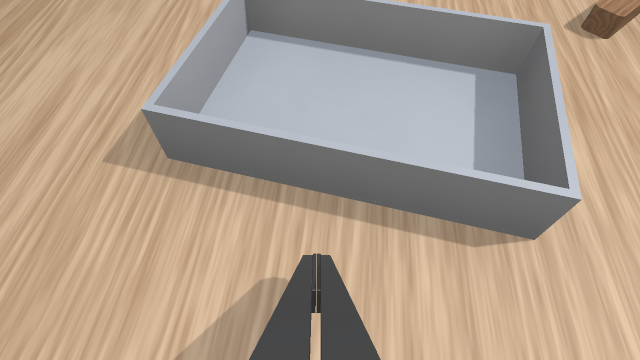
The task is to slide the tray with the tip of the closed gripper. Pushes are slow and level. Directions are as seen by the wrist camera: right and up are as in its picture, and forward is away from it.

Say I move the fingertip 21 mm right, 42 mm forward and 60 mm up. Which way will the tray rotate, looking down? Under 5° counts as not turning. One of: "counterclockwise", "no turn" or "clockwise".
no turn

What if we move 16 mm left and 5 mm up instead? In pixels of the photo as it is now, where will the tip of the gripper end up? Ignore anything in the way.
(276, 249)
